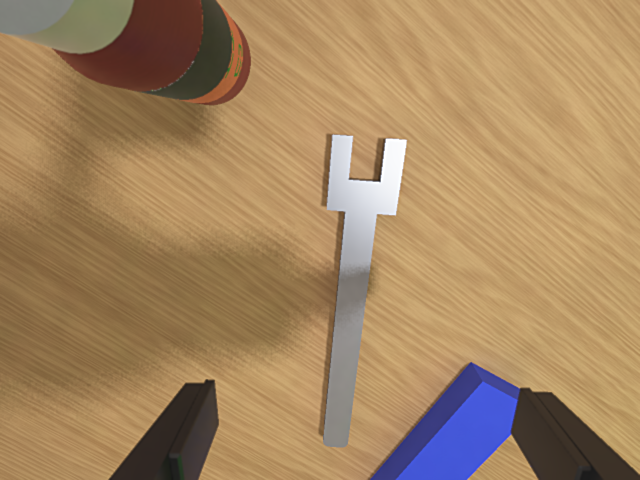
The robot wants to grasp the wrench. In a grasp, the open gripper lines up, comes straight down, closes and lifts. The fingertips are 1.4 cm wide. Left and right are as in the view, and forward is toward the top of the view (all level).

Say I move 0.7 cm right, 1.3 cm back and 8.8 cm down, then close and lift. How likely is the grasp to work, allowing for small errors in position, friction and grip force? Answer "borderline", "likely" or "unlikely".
borderline

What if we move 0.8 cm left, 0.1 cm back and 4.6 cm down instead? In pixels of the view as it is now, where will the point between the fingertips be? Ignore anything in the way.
(332, 314)
